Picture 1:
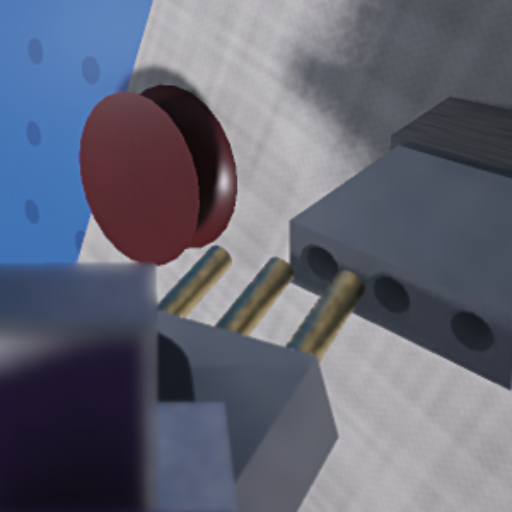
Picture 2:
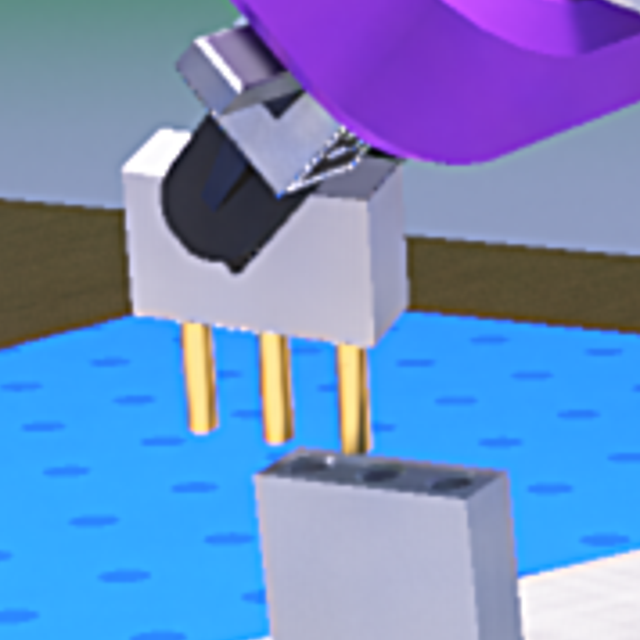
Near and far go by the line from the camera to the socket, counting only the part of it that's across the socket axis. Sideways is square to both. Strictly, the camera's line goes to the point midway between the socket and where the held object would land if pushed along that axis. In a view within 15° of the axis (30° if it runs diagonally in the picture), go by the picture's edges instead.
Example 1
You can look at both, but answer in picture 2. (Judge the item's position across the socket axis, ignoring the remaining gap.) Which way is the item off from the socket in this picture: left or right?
left
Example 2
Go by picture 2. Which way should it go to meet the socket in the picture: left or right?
Right
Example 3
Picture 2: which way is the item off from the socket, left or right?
left
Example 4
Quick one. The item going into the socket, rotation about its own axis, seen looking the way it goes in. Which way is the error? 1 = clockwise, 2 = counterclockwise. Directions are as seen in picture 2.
2
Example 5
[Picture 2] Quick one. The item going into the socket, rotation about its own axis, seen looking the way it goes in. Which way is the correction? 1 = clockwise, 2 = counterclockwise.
1
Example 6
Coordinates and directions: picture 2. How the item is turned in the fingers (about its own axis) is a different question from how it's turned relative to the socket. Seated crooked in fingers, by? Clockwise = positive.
-11°
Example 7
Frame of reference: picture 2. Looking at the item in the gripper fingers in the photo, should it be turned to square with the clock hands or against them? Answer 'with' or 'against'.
with
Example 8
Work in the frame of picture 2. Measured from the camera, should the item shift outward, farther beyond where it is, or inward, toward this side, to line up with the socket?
Inward
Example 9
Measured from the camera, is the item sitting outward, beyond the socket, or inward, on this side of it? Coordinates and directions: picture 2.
Outward
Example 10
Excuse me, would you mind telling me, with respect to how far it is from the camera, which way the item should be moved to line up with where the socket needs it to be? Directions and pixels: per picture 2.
Nearer the camera
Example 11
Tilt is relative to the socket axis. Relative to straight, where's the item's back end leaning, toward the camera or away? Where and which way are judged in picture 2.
It's leaning toward the camera.
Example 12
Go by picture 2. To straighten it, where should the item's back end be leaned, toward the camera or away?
It should be leaned away from the camera.
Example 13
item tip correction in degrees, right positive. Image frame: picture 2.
2
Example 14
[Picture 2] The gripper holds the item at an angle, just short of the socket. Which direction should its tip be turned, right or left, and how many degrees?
Right, 2 degrees
